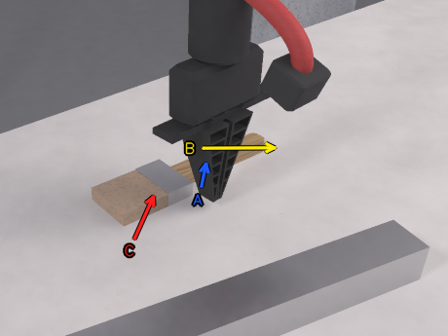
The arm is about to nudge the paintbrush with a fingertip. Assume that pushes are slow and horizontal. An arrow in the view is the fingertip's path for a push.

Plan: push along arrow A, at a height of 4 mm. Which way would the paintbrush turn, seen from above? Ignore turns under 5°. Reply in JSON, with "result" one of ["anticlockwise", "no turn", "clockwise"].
{"result": "anticlockwise"}
